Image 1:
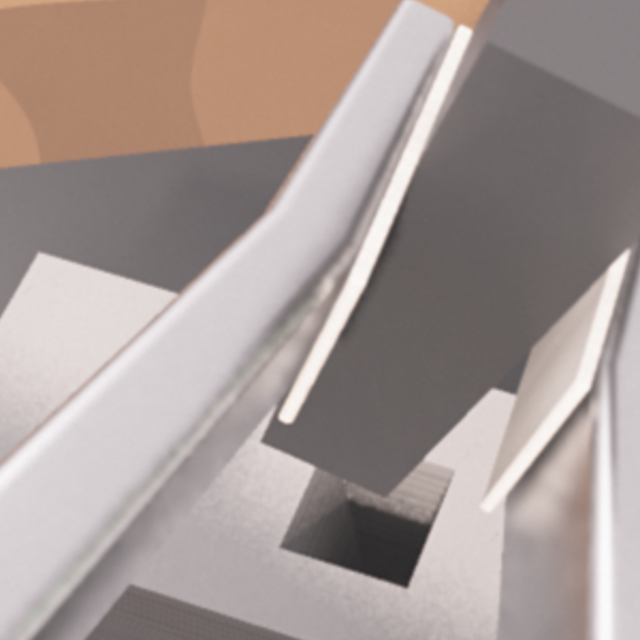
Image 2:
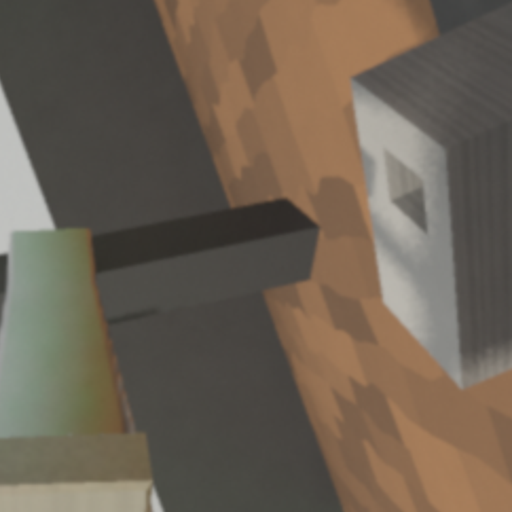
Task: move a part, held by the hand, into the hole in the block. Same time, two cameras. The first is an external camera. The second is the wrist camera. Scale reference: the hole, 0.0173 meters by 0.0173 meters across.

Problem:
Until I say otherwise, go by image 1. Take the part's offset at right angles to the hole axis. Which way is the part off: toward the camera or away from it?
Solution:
Toward the camera, 0.8 mm.
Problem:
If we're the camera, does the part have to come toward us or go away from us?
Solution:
away from us
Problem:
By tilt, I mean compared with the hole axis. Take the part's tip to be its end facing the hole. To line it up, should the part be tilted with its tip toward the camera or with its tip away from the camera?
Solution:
Tilt it 16° with its tip toward the camera.
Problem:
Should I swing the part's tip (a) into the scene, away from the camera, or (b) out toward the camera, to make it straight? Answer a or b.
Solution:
b
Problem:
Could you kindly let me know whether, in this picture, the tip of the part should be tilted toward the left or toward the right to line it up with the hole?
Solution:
The tip should be tilted toward the right.
